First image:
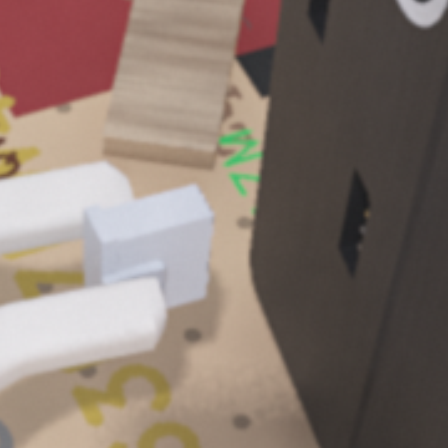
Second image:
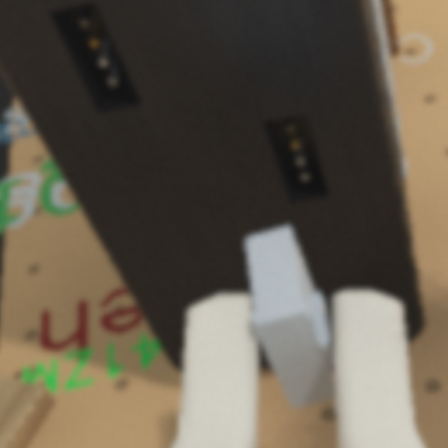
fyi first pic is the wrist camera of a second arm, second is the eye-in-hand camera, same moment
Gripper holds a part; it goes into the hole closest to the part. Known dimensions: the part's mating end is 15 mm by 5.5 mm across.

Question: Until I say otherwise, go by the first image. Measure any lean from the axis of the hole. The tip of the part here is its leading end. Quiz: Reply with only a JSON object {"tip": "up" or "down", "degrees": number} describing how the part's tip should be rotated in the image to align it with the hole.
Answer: {"tip": "down", "degrees": 4}
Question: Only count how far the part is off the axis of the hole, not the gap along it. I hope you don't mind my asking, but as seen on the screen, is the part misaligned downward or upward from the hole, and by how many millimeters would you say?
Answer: Upward, 1.7 mm
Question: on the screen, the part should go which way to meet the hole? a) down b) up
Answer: a
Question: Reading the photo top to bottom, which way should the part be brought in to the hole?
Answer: Toward the bottom
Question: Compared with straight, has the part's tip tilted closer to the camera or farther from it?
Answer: Farther from the camera.
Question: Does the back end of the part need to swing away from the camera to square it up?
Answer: Yes
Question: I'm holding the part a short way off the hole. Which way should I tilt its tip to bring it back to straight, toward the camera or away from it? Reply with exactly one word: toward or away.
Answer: toward
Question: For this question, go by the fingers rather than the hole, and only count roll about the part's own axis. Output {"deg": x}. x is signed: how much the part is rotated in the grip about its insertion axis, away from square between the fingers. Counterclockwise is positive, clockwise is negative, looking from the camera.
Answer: {"deg": 13}
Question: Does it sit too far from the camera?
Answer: Yes.
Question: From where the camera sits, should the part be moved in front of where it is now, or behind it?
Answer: in front
